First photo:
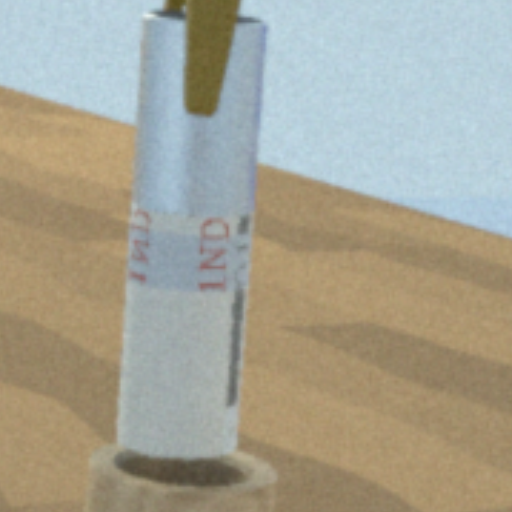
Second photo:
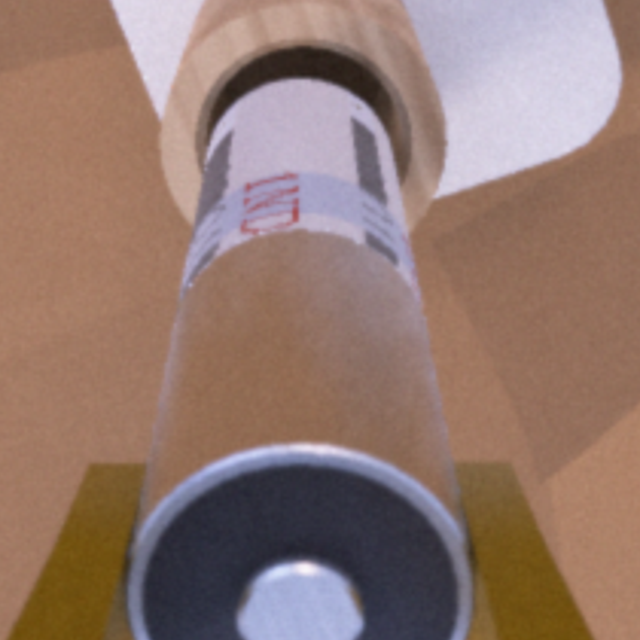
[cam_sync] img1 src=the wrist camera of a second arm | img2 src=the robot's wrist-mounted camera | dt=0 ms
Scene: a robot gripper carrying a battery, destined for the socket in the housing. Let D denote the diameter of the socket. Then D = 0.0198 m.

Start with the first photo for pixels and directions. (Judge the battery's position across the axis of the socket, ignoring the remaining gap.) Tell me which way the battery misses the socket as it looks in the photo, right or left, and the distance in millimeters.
Left, 1.4 millimeters
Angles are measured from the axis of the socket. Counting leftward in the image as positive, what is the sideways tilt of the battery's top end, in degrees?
2°
